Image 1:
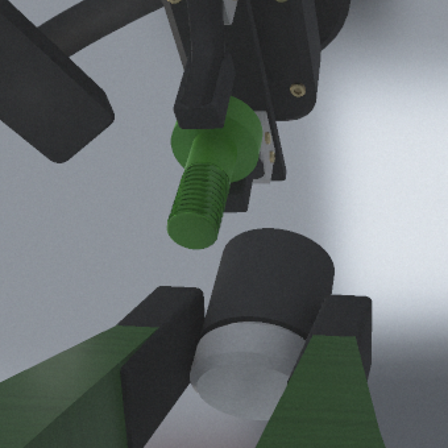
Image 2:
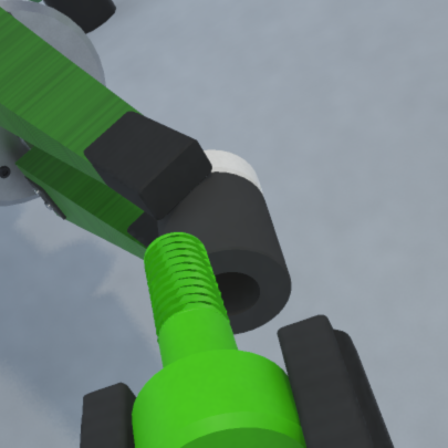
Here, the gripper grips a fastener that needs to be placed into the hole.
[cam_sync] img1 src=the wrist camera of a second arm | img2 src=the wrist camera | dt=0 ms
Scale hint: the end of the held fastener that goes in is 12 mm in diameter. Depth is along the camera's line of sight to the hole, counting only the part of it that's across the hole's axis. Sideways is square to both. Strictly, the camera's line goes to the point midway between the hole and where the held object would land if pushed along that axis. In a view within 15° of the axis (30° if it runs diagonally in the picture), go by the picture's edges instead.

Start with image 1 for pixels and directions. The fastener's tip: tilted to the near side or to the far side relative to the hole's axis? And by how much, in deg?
7 deg to the near side
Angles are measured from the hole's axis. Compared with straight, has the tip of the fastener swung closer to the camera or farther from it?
closer
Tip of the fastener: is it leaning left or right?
Right.
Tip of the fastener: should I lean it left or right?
Left.
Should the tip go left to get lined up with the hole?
no
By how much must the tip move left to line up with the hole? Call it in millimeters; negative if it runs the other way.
-21.0
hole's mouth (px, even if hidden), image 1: (279, 264)
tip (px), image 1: (191, 232)
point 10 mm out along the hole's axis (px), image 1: (285, 233)
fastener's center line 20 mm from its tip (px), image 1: (206, 181)
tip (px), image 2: (174, 257)
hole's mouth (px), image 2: (228, 294)
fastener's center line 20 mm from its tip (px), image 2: (195, 337)
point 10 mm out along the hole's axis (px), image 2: (237, 333)
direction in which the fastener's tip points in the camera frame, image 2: [-0.08, -0.44, 0.90]
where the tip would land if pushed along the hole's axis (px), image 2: (171, 232)
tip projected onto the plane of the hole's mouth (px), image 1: (185, 253)
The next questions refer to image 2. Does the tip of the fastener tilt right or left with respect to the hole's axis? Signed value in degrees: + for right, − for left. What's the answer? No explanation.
-5
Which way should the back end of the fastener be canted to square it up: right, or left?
It should be canted left.
